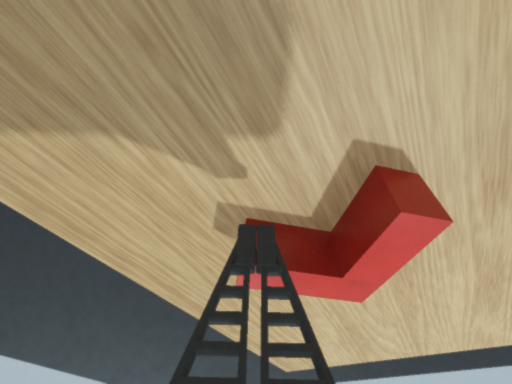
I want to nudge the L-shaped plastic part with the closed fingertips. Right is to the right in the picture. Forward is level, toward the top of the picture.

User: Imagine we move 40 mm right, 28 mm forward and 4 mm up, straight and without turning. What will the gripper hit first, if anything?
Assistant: Nothing

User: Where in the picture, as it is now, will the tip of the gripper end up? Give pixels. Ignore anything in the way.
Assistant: (358, 193)

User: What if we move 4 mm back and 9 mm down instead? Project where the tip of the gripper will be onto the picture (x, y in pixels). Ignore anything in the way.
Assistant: (256, 220)
